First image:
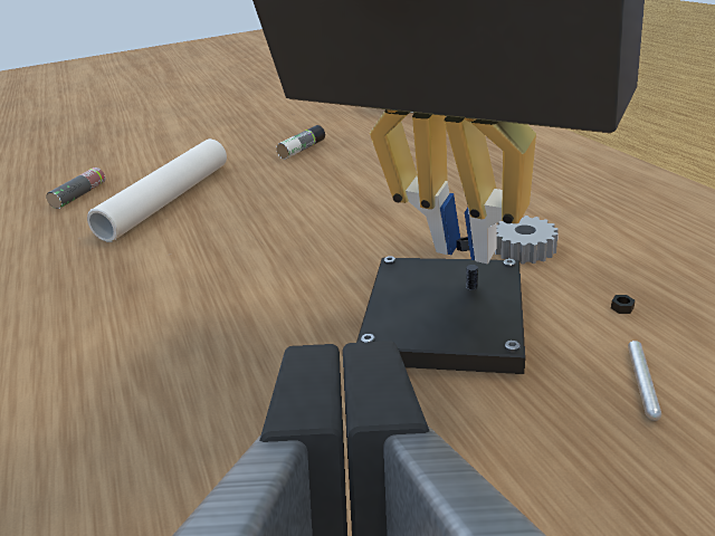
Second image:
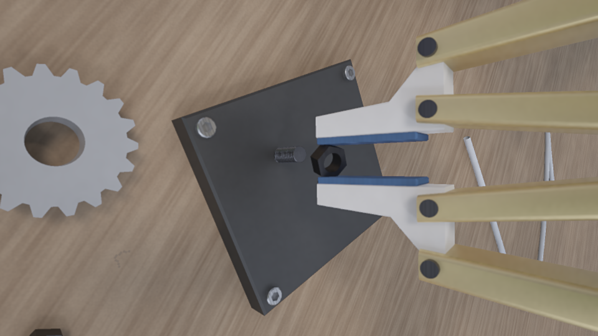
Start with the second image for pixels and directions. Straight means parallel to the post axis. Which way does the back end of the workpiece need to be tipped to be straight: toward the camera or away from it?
The back end needs to be tipped away from the camera.
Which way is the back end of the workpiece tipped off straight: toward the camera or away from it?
The back end is tipped toward the camera.
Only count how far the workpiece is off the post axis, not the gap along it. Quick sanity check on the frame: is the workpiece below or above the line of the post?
Below
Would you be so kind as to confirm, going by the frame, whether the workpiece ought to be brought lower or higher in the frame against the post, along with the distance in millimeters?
Higher, 1.7 mm
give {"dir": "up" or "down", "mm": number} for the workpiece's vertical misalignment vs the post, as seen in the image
{"dir": "down", "mm": 1.7}
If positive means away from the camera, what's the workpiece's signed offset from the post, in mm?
+1.1 mm
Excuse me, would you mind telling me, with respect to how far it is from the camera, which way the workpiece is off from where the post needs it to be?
Too far from the camera
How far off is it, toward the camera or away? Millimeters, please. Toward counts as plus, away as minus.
-1.1 mm
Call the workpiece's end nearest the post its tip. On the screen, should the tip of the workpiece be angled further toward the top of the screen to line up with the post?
No
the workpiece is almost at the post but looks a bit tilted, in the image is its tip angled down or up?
its tip is angled up.
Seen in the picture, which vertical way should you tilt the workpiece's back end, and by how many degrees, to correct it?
Up, 15°
